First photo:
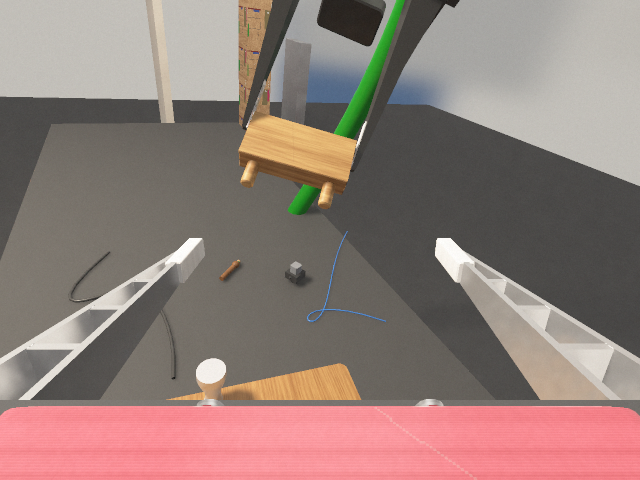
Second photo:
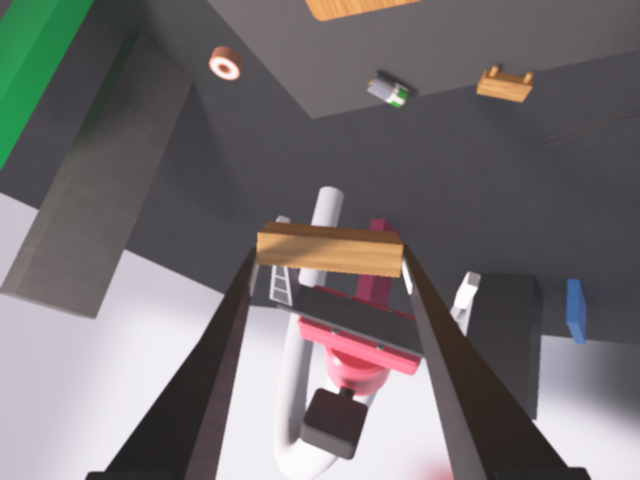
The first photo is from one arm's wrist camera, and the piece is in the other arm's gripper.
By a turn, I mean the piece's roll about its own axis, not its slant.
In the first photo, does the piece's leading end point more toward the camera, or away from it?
toward
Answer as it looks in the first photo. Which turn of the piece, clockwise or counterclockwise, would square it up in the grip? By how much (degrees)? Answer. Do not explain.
clockwise, 6°
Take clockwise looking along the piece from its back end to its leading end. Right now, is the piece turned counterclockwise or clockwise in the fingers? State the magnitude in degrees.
clockwise, 6°
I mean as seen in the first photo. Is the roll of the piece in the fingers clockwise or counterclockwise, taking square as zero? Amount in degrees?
counterclockwise, 6°
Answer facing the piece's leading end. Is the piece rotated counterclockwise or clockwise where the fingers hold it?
counterclockwise
